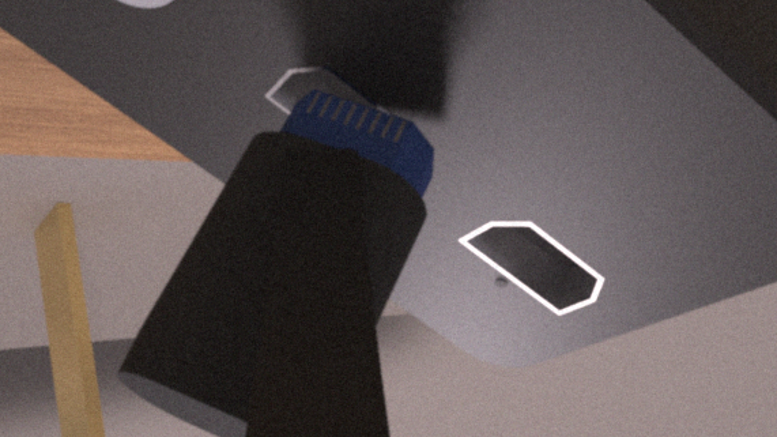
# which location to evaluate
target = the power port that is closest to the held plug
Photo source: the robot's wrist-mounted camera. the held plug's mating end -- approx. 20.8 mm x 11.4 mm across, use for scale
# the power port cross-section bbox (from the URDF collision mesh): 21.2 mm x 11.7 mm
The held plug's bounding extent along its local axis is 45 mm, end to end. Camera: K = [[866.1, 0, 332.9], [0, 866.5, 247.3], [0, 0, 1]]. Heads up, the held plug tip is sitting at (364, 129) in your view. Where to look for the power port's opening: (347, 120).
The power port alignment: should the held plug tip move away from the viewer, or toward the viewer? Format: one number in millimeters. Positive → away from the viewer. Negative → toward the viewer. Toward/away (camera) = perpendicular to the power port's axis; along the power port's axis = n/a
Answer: 4.3
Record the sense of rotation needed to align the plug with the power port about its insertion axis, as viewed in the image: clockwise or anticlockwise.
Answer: clockwise
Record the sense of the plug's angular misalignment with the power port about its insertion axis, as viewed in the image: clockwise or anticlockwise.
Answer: anticlockwise
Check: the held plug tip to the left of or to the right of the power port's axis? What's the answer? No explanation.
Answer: Right
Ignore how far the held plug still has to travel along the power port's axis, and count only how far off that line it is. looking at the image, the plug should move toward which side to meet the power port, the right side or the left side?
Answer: the left side
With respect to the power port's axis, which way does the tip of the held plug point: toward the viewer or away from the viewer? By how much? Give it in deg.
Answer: 10.2° toward
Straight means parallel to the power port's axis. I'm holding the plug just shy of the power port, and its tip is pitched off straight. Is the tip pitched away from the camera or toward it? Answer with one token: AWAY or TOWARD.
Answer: TOWARD
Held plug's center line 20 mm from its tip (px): (302, 246)
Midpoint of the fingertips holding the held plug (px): (322, 221)
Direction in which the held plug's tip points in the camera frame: [0.42, -0.82, 0.40]
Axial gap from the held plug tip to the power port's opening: 3.7 mm
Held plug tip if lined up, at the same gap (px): (338, 138)
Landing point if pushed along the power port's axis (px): (373, 110)
